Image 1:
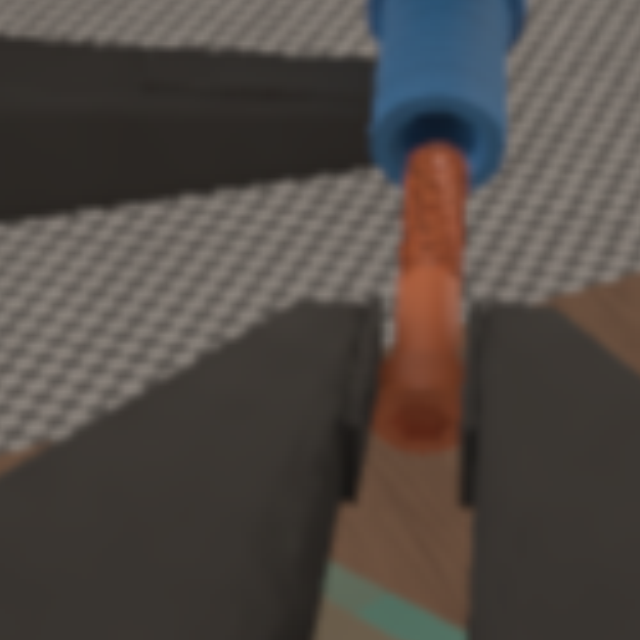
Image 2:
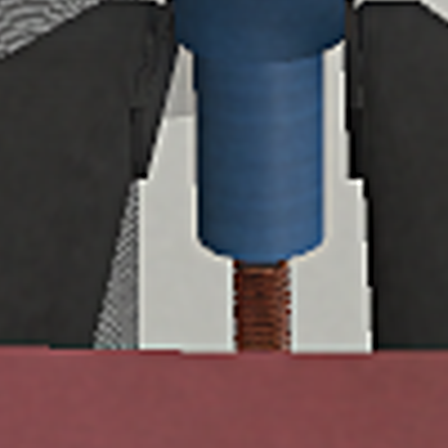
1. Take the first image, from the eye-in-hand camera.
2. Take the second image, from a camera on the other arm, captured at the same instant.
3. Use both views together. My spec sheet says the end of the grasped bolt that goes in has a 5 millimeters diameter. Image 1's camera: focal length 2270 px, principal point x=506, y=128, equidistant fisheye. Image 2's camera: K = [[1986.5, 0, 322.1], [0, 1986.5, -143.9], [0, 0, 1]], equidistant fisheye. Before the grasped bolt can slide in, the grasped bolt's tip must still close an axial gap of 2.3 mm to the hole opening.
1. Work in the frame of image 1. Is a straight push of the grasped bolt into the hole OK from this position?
Yes. It's lined up and straight, so slide it straight in.
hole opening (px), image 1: x=438, y=148
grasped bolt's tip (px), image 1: x=437, y=167
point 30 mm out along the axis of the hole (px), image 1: x=423, y=422
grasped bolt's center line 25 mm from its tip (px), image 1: x=422, y=395
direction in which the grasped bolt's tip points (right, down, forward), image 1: [0.02, -0.63, 0.77]
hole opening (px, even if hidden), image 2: x=261, y=233
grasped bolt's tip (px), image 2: x=261, y=258
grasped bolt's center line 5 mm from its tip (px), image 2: x=261, y=310
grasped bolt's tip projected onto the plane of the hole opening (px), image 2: x=260, y=233
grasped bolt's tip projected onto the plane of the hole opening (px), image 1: x=438, y=148
